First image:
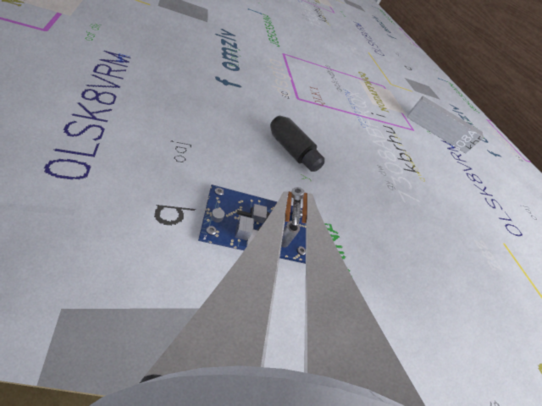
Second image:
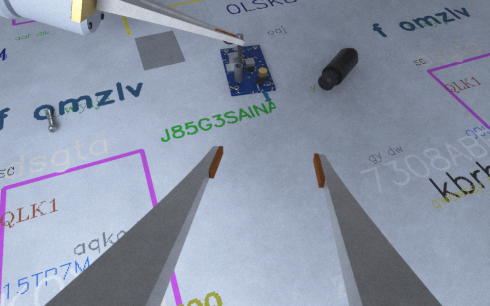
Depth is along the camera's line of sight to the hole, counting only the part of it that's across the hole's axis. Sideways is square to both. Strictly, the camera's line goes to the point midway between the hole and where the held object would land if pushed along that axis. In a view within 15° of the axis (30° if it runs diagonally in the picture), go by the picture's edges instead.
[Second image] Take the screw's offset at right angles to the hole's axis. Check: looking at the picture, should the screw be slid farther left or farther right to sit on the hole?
Farther left
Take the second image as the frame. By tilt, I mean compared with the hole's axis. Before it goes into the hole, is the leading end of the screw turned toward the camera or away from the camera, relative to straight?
toward
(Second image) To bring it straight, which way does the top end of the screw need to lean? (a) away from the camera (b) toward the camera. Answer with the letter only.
b
